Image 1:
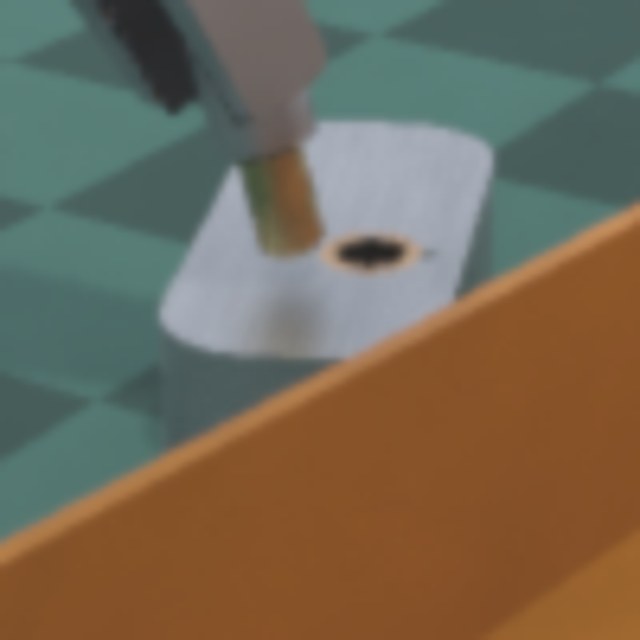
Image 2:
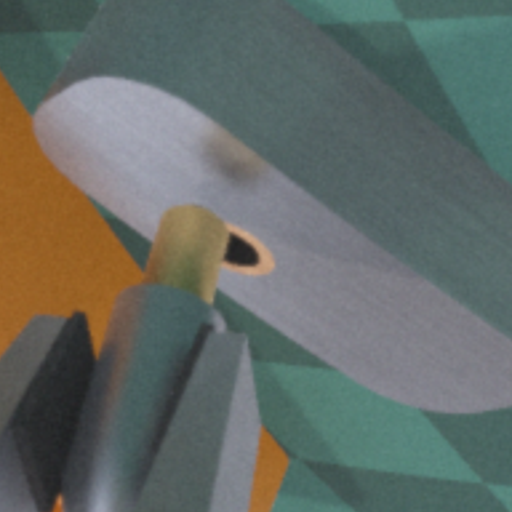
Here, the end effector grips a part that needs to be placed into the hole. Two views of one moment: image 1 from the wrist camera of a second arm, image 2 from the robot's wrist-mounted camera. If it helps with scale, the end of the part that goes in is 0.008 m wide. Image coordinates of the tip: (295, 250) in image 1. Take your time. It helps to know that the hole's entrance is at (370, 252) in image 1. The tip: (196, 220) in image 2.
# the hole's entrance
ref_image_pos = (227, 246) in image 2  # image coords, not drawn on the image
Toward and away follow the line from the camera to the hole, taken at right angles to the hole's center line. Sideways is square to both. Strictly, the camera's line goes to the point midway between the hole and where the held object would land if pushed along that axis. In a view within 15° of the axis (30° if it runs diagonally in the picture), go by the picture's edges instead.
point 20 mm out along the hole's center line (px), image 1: (370, 99)
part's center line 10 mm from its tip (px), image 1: (275, 172)
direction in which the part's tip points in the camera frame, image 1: [0.19, 0.94, 0.28]
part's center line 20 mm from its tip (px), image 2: (157, 364)
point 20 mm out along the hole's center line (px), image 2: (164, 386)
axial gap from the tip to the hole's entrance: 3.5 mm
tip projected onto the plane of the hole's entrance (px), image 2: (208, 195)
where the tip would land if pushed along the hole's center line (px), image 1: (295, 277)
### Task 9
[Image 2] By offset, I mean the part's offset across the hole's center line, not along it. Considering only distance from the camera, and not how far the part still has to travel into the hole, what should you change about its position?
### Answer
Move it farther from the camera
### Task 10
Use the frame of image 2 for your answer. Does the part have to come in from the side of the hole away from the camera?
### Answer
No
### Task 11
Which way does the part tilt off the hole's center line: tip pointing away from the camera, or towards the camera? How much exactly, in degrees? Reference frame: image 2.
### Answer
11° away
